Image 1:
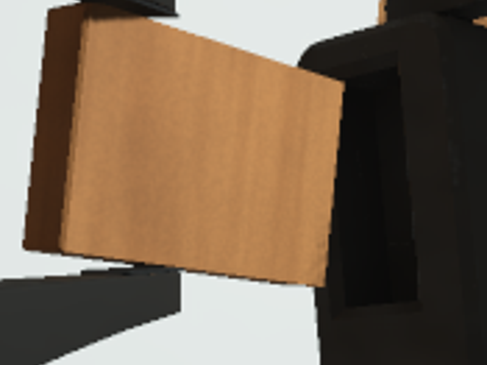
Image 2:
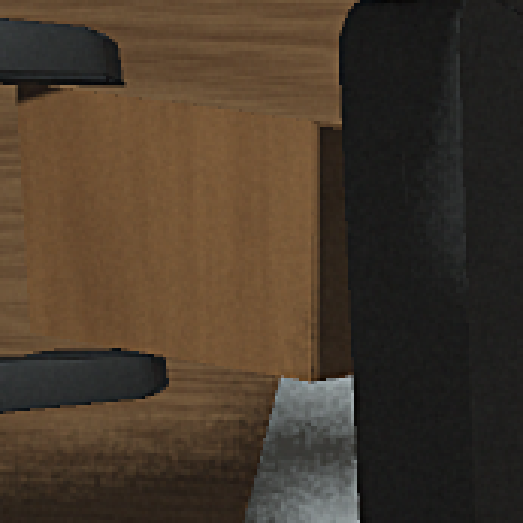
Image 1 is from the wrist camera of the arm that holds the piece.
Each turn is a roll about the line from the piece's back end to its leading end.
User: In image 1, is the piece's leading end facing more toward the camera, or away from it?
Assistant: Away
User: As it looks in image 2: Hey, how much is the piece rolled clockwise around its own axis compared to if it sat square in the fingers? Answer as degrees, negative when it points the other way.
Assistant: 0.2
